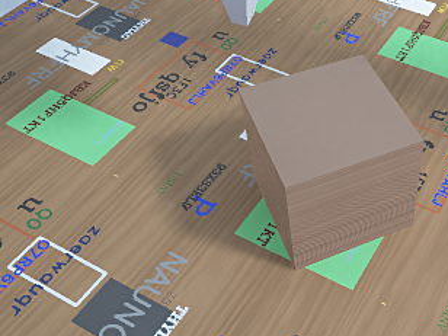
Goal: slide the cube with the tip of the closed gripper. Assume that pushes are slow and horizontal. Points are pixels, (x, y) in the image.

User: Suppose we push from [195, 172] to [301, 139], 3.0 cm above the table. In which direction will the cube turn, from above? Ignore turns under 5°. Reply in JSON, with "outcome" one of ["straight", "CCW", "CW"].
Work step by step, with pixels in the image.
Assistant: In the image, it goes mostly right.
The center of mass is at [329, 160].
The push's line passes above the center of mass.
Pushing right, above the center of mass, turns it clockwise.
Answer: {"outcome": "CW"}
